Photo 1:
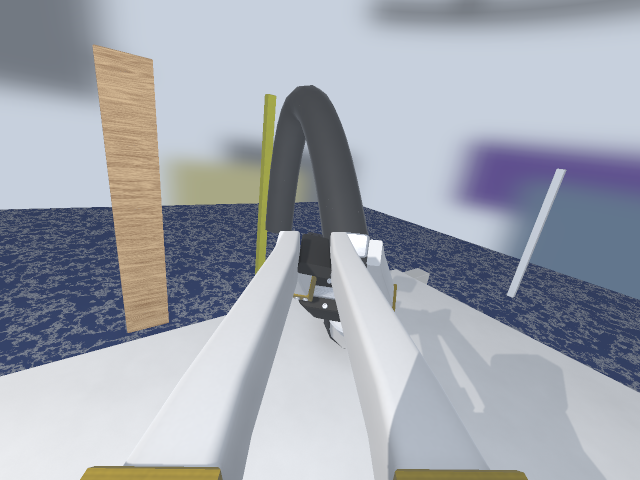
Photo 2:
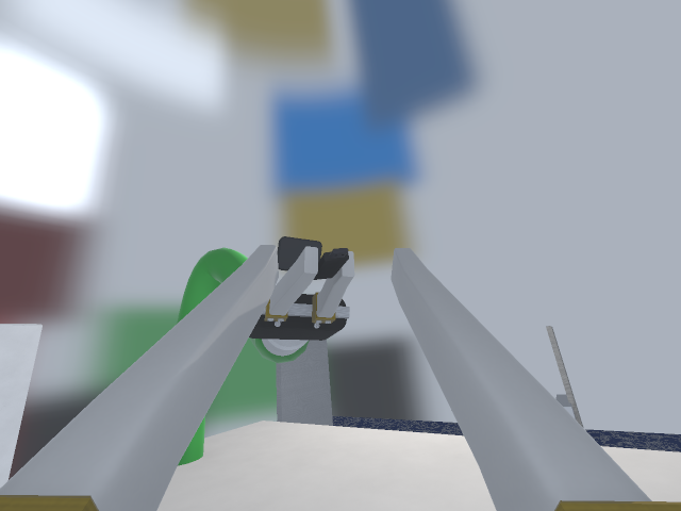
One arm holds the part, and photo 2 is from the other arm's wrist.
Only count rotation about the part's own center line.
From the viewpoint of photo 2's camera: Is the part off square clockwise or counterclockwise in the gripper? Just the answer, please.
counterclockwise
